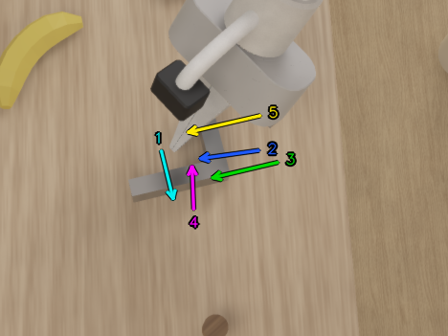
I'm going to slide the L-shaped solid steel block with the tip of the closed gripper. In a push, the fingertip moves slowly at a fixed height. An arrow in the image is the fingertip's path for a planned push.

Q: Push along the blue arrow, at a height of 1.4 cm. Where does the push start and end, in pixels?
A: From [258, 150] to [200, 158]

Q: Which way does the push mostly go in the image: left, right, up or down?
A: left

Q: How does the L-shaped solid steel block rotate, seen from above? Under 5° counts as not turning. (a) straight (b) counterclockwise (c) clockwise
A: a
